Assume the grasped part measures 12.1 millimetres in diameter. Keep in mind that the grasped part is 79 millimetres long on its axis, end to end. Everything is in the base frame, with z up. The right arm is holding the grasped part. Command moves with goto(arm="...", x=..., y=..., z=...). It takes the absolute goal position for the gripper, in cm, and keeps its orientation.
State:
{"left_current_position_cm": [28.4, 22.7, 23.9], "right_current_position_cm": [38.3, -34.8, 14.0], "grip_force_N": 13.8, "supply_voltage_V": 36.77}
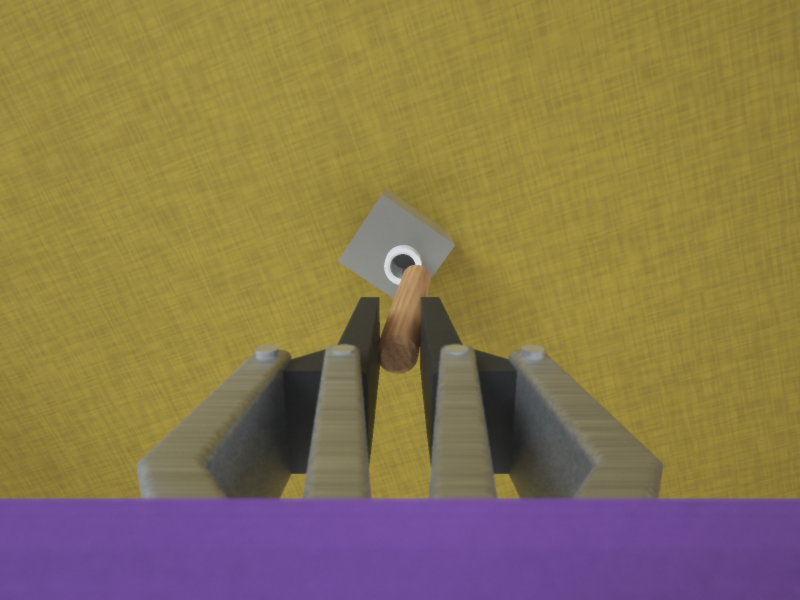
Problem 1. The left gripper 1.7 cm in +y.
goto(arm="left", x=28.4, y=24.4, z=23.9)

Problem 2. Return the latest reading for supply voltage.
36.77 V
